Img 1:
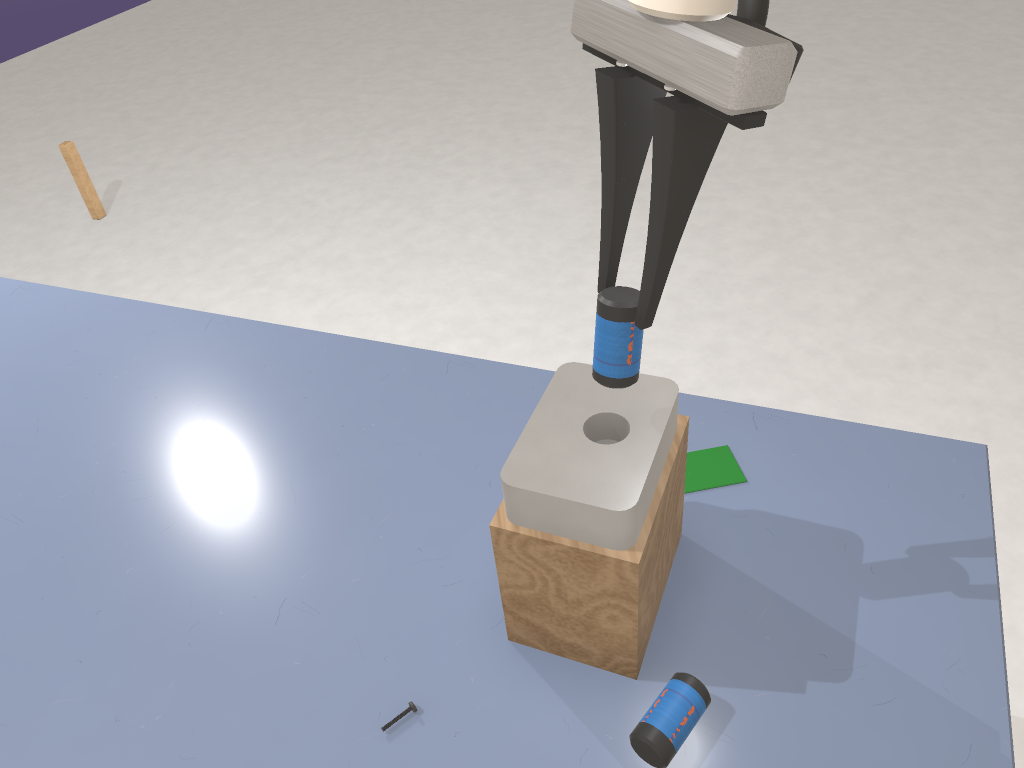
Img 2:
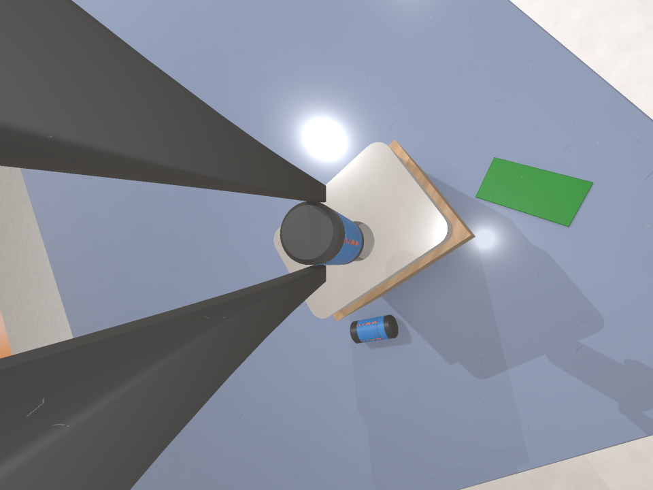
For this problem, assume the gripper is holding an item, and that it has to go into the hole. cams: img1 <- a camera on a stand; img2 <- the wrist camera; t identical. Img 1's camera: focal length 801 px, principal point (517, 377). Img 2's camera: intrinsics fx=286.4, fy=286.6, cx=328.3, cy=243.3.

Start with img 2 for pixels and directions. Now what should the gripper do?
Tilt the item's tail end 5° toward the bottom of the picture and 10° to the far side, pivoting on its leading end. Move the item 6.7 mm to the far side. Then push it straight in.
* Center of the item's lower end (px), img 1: (615, 378)
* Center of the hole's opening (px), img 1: (606, 428)
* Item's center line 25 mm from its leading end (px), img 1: (618, 339)
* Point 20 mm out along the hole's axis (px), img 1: (605, 402)
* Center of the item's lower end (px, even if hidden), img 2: (342, 241)
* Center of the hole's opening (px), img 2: (355, 241)
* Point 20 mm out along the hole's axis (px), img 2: (342, 241)
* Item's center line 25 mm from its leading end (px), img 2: (328, 238)
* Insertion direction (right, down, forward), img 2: [0.48, -0.01, 0.88]
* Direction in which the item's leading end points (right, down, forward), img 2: [0.32, 0.07, 0.94]
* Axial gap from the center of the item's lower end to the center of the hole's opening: 34.1 mm
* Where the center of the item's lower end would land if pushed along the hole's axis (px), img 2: (364, 241)
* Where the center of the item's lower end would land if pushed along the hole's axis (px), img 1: (615, 423)

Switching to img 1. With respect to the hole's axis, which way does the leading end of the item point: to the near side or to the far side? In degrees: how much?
10° to the near side

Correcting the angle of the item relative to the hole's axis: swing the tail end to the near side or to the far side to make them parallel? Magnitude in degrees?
10° to the near side

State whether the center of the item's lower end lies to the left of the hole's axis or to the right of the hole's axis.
Right
